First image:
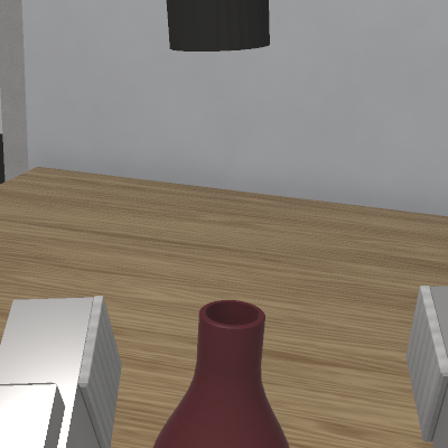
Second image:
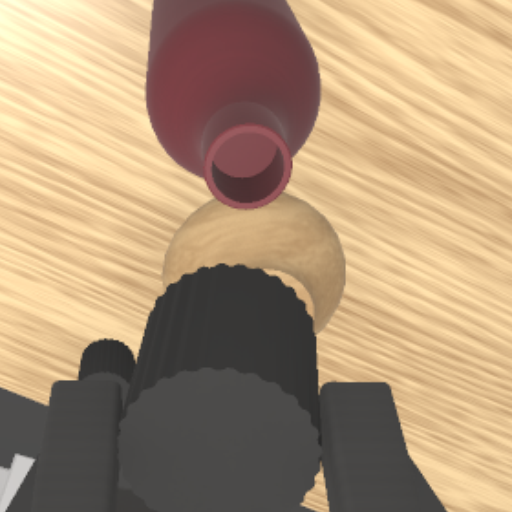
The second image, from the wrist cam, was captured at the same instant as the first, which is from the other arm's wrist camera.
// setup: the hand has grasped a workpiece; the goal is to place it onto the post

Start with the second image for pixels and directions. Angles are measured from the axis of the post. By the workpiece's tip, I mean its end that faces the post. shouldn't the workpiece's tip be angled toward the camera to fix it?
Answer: yes
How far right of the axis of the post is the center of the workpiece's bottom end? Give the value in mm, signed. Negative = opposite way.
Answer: -7.1
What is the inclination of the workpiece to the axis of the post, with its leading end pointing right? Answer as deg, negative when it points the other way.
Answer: 6
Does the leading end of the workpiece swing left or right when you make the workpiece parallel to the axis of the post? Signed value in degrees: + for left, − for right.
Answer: 6
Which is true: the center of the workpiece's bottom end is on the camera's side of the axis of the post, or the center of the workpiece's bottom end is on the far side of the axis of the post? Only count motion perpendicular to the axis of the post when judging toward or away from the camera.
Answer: Camera's side
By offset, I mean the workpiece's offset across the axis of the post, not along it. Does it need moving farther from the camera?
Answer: Yes.
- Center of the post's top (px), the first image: (232, 313)
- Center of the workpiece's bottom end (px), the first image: (219, 46)
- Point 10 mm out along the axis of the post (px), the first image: (234, 278)
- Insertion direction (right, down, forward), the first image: [-0.07, 0.93, 0.36]
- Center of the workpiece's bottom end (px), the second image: (229, 341)
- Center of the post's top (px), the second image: (247, 168)
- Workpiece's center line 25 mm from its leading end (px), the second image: (217, 453)
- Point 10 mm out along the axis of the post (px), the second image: (251, 187)
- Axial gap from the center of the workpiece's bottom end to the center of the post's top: 67.5 mm
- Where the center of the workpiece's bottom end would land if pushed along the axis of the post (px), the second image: (211, 165)
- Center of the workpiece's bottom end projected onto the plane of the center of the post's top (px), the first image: (205, 313)
